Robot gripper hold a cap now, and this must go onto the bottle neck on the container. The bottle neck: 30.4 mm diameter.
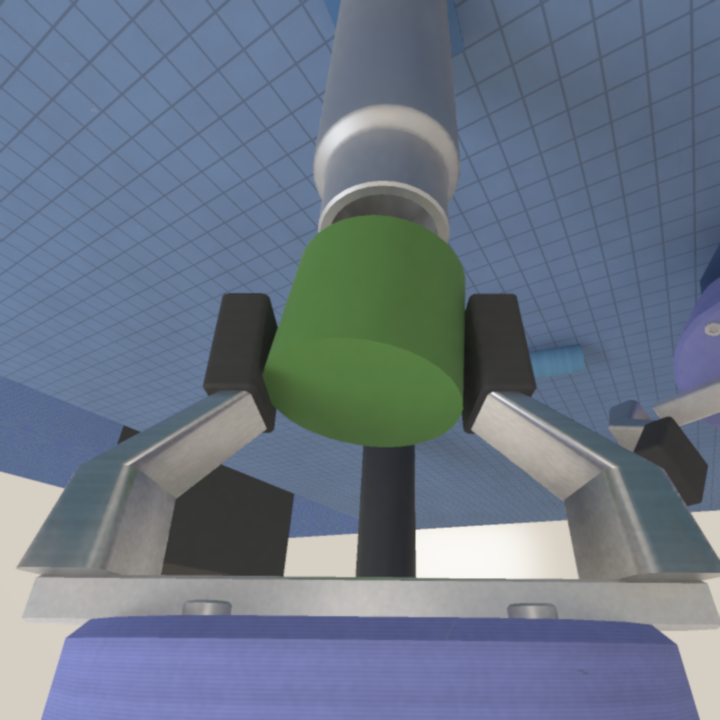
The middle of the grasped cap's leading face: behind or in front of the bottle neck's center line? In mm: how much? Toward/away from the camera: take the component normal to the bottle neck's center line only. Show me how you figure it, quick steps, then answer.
Leading end at (380, 285), bottle neck at (383, 239)
Gap along the axis ≈ 13.0 mm
Pushed straight on, it lands at (382, 242)
Its miss has a component of 3.2 px away from the viewer
Scale that way ≈ 3.22 px/mm
Offset = 3.2 / 3.22 = 1.0 mm
Final answer: 1.0 mm behind

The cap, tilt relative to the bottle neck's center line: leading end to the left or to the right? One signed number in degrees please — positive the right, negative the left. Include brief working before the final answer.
Leading end at (380, 285)
20 mm back along its center line: (368, 357)
If it were straight, that would be at (377, 363)
The difference has a component of 9.3 px to the left
At about 5.13 px/mm, that's 9.3 / 5.13 = 1.8 mm
Its tail end leans asin(1.8 / 20) = 5° that way, so its leading end points to the right
Final answer: 5

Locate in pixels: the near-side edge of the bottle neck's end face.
(385, 185)

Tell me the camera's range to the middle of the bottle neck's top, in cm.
11.0 cm

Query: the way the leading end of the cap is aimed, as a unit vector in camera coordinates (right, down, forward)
[0.15, -0.81, 0.57]

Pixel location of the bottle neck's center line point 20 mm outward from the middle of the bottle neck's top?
(380, 307)
